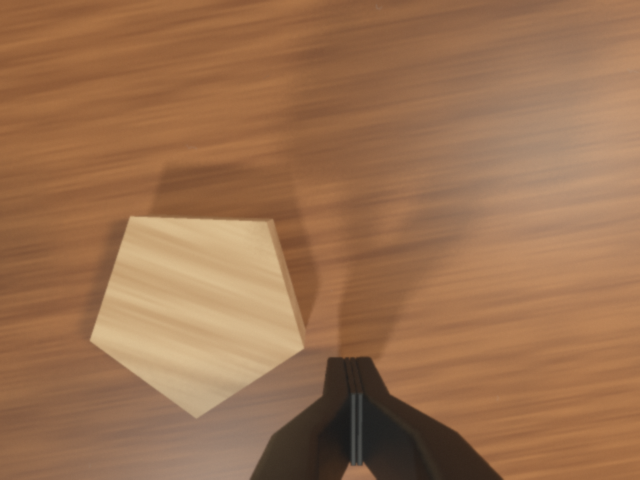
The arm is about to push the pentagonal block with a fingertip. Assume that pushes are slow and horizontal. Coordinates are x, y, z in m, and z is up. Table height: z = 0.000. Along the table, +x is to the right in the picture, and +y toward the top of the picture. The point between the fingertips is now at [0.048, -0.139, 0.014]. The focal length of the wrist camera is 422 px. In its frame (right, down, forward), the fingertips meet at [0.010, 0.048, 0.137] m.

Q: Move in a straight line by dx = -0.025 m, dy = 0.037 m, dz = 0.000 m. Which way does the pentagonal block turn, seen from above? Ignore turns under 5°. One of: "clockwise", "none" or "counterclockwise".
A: counterclockwise

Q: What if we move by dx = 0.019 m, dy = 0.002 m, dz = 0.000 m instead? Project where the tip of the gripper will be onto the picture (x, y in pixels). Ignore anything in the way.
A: [408, 379]
